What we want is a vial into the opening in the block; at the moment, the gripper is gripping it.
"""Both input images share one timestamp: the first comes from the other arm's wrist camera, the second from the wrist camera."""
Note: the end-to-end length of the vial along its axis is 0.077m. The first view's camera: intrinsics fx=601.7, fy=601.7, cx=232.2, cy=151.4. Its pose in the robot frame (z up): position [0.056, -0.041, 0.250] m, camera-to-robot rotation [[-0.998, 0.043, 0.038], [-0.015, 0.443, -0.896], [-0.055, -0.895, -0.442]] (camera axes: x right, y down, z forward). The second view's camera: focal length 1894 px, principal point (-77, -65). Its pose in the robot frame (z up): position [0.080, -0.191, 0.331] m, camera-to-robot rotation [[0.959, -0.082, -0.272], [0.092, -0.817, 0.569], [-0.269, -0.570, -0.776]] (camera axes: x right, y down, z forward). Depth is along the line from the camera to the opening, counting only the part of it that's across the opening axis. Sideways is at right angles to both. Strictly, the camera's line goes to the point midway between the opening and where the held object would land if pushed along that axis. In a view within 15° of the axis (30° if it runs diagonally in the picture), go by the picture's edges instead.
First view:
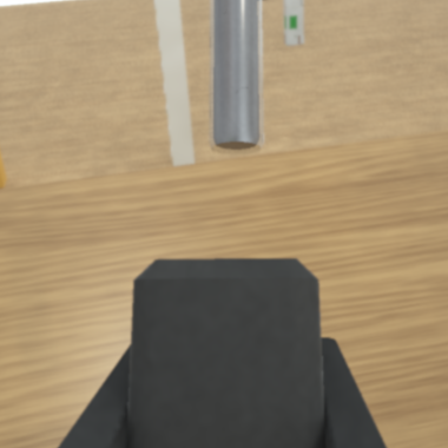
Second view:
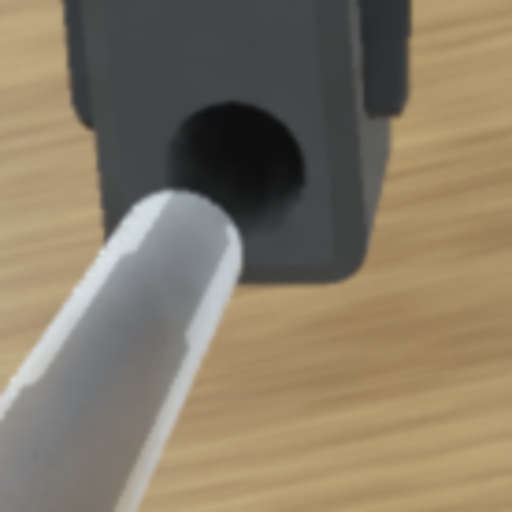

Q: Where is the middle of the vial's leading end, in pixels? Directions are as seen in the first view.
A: (236, 148)
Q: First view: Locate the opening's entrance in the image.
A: (228, 272)
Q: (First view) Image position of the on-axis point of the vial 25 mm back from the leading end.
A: (235, 11)
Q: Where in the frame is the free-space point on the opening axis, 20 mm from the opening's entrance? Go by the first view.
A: (228, 147)
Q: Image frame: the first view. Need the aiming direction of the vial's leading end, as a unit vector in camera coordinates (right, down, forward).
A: [0.00, 0.96, -0.27]
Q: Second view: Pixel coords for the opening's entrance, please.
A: (234, 171)
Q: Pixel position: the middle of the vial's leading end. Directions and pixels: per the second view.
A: (180, 249)
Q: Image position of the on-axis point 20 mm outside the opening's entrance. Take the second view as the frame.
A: (198, 238)
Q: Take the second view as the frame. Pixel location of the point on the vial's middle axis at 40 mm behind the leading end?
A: (59, 465)
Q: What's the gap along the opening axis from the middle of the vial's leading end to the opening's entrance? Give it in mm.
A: 20.0 mm
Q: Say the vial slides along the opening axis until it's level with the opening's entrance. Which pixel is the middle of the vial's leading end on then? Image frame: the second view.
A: (219, 180)
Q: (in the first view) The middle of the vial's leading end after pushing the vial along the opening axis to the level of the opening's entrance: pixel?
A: (236, 273)
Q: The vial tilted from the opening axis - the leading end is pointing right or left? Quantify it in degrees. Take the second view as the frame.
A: 0.0°
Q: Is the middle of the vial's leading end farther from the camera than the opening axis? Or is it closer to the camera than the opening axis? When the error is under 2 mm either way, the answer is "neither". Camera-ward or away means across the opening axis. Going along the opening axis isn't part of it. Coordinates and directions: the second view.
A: neither
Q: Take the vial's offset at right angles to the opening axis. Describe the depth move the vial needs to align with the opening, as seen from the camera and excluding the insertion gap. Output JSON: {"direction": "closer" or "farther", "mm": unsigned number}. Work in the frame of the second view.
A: {"direction": "closer", "mm": 1.3}
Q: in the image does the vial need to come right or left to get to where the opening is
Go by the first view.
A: left
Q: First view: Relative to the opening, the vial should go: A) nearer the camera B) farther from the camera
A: A
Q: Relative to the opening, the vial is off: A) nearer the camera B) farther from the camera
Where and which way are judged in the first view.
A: B
